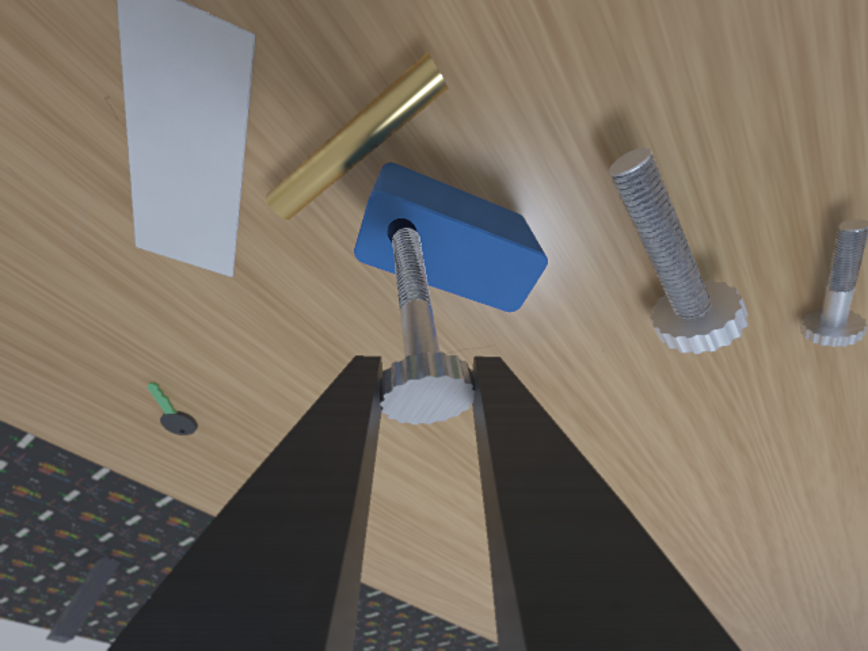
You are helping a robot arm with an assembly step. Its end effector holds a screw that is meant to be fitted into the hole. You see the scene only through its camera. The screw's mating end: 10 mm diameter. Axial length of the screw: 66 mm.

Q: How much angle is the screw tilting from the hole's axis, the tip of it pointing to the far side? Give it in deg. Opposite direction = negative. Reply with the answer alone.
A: -13
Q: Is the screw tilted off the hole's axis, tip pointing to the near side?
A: yes
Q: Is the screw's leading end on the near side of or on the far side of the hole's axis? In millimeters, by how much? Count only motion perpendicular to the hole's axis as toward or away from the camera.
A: 0.5 mm to the far side
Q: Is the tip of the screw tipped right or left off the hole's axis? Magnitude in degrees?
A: 10 deg left
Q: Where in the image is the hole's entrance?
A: (402, 232)
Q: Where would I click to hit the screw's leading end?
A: (406, 238)
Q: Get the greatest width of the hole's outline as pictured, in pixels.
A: 30
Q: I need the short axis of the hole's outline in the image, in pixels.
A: 28
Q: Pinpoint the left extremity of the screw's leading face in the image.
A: (392, 238)
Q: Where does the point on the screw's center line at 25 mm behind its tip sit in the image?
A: (412, 287)
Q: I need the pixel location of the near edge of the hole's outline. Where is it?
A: (404, 218)
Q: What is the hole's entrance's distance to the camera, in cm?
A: 14.1 cm
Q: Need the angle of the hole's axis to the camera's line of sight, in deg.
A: 22
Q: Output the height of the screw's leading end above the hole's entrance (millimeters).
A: 3.7
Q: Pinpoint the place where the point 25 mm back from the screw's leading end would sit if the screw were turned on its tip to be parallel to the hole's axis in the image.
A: (401, 271)
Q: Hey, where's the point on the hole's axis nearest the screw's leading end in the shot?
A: (401, 236)
